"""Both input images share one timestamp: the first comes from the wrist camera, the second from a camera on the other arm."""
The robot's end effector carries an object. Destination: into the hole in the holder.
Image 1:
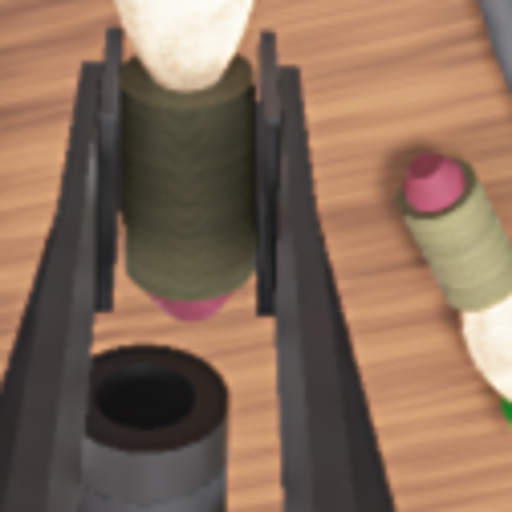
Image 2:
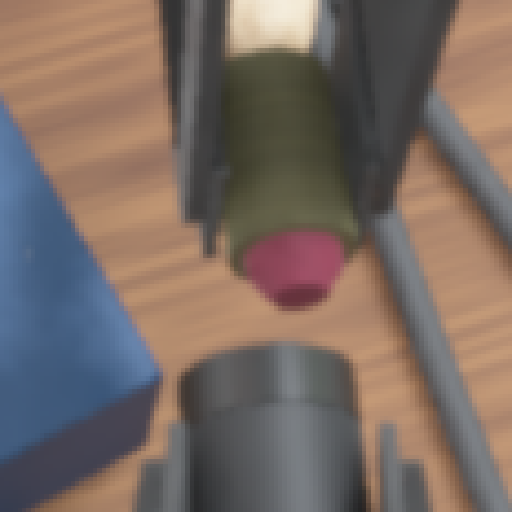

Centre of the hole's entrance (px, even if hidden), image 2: [265, 380]
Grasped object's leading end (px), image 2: [300, 297]
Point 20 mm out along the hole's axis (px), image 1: [148, 238]
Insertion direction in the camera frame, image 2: [0.10, 0.83, -0.55]
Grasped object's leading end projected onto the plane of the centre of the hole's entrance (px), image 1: [189, 385]
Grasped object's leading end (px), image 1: [191, 304]
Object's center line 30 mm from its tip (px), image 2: [263, 68]
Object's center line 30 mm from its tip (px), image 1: [185, 58]
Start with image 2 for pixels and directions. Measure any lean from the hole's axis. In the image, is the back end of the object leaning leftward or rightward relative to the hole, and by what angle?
Leftward, 2°
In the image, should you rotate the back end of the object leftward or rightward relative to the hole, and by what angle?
Rightward, 2°
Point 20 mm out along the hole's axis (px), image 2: [249, 212]
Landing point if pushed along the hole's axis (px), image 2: [310, 386]
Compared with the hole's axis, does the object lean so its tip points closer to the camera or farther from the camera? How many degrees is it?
0°
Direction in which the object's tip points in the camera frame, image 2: [0.14, 0.82, -0.55]
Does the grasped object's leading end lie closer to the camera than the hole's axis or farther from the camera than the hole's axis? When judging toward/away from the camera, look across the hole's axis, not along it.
Farther
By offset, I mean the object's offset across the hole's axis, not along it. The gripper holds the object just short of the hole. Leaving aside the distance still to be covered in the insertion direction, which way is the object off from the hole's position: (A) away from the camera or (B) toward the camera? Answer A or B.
A
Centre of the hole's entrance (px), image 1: [145, 396]
